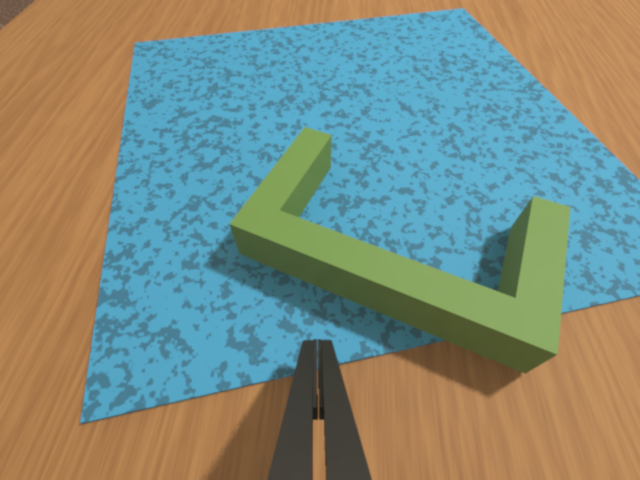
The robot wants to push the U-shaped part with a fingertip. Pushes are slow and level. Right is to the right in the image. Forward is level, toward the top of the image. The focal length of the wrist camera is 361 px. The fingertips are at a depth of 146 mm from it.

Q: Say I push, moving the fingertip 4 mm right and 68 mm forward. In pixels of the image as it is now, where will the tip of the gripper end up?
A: (326, 214)

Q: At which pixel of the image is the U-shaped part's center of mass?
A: (390, 250)

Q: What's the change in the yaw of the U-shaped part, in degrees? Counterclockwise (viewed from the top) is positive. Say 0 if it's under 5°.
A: -20
